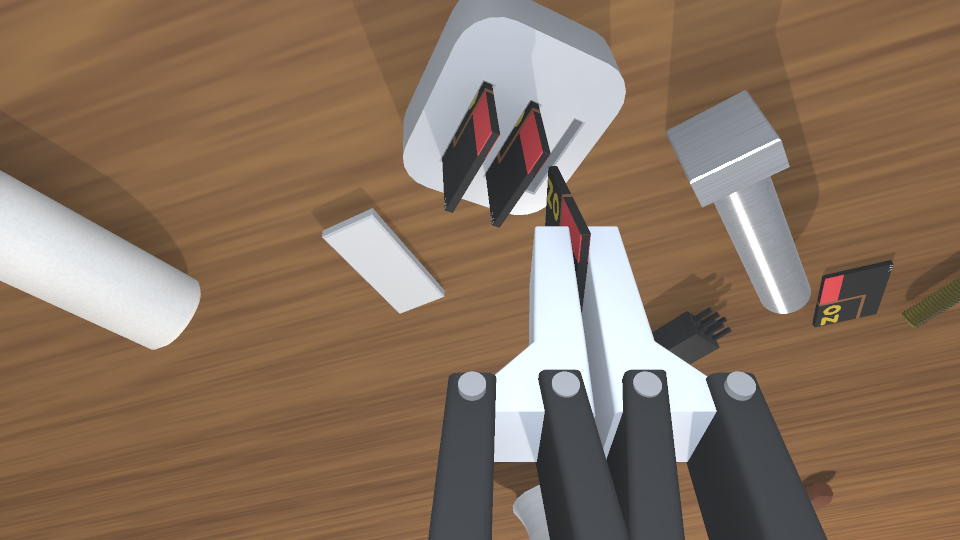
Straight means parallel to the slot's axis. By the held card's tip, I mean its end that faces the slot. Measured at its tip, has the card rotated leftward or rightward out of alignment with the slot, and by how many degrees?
Leftward, 5°
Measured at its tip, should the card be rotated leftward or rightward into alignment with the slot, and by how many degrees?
Rightward, 5°
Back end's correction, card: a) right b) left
b
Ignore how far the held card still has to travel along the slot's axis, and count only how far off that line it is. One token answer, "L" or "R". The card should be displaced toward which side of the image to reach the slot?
R
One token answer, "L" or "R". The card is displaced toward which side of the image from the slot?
L
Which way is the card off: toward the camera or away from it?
Away from the camera, 4.5 mm.
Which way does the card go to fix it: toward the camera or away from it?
Toward the camera, 4.5 mm.
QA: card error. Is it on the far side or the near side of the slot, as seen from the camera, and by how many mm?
Far side, 4.5 mm
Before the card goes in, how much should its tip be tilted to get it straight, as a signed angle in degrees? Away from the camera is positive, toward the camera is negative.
-12°
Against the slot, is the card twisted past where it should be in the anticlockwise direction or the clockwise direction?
anticlockwise
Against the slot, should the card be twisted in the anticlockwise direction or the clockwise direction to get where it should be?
clockwise
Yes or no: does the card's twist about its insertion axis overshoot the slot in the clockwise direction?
No
